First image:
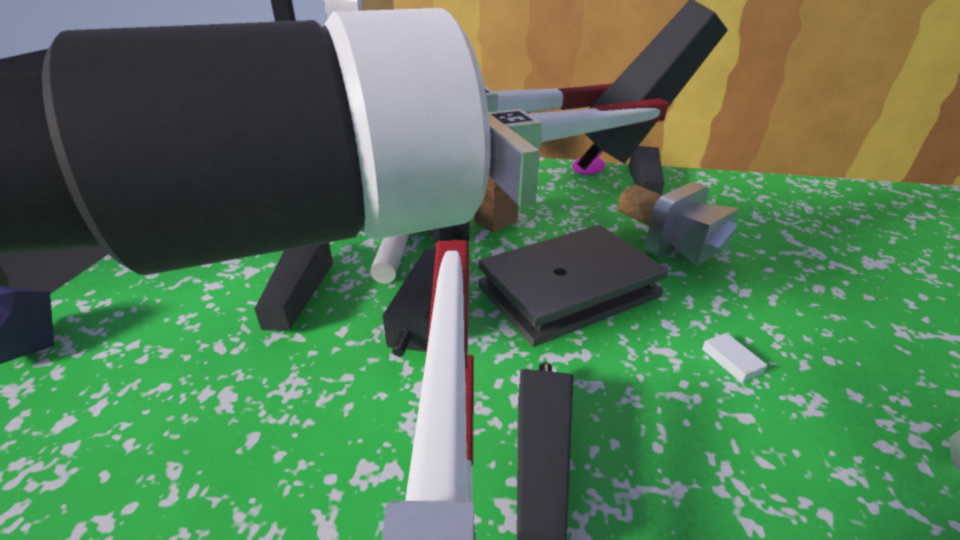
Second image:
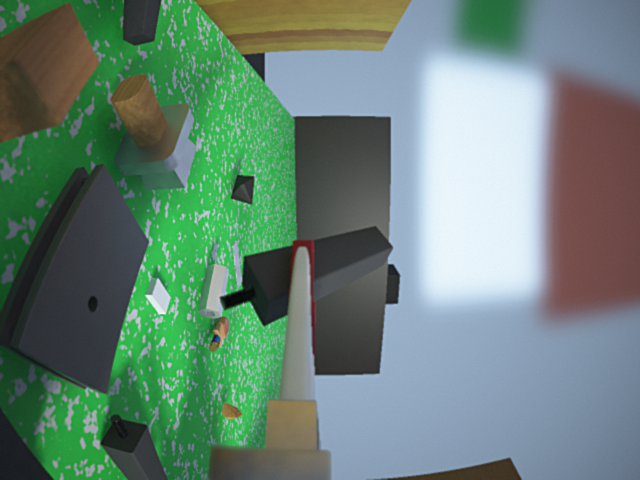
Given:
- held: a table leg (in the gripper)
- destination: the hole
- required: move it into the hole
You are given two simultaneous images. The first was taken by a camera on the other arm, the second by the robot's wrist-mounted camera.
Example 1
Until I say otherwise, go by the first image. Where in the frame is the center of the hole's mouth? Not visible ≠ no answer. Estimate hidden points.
(560, 271)

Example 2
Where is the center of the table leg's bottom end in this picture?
(580, 166)

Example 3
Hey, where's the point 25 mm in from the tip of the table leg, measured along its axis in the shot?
(617, 123)

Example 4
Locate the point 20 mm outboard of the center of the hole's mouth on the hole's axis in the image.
(563, 240)

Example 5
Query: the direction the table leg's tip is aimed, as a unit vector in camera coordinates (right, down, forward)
[-0.57, 0.69, 0.44]

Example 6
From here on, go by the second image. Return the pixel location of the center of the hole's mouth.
(93, 304)

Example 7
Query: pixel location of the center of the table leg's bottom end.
(222, 303)

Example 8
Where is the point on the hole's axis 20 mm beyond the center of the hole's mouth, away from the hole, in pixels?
(129, 307)

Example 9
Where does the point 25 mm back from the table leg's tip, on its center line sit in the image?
(280, 282)

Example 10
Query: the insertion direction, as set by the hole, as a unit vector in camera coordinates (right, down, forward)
[-1.00, 0.01, 0.01]

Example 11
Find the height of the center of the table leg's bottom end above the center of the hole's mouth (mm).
59.8

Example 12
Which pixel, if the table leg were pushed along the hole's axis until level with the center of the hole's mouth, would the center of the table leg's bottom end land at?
(97, 296)

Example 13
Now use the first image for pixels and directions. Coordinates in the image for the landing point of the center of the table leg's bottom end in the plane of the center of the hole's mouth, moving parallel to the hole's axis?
(567, 270)

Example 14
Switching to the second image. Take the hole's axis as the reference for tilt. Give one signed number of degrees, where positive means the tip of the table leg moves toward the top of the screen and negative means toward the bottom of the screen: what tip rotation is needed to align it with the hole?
21

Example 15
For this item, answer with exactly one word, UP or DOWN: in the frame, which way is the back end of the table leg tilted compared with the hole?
UP

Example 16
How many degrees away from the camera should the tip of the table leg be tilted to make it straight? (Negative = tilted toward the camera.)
28°

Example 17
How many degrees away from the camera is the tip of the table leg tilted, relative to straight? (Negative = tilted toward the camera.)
-28°

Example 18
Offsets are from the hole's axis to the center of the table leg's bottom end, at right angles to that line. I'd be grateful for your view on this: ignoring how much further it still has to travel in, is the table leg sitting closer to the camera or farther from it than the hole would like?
farther

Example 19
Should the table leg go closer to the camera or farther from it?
Closer

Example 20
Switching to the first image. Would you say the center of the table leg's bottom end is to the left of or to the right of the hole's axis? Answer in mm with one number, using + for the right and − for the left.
3.7
